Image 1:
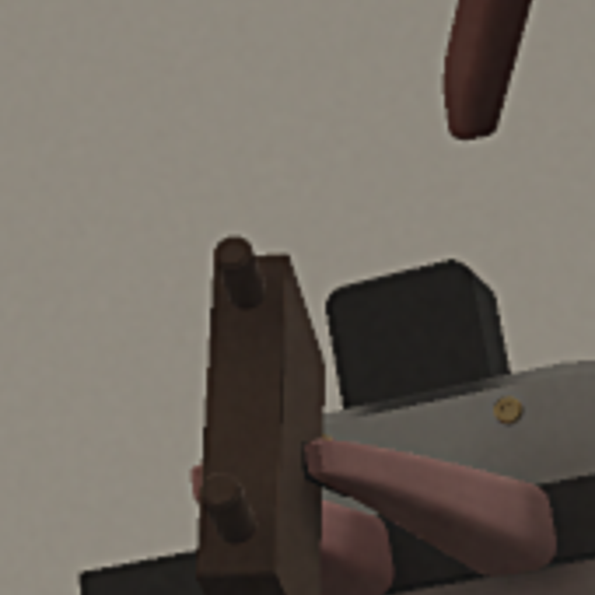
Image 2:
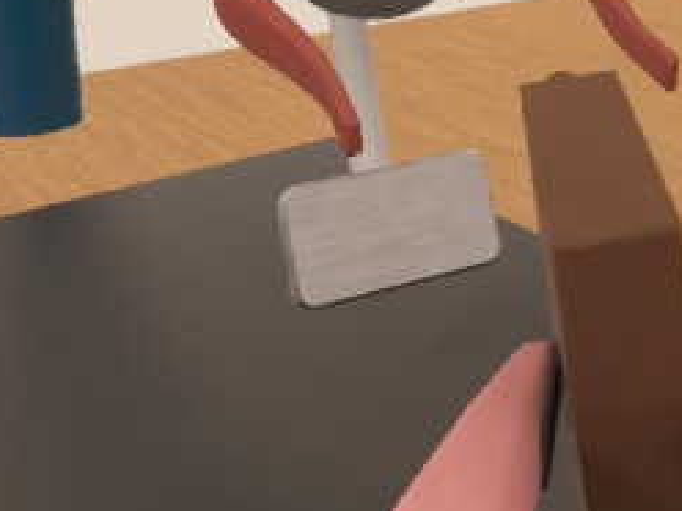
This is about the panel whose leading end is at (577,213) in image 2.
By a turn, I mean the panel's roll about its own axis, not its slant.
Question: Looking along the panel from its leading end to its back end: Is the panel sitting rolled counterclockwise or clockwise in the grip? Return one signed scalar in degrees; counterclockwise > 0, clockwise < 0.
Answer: -5

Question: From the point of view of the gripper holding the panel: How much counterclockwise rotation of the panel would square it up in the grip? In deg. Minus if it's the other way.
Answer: -5

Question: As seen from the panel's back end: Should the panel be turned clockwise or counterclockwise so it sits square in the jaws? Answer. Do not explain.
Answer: clockwise

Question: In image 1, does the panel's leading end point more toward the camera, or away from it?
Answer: toward
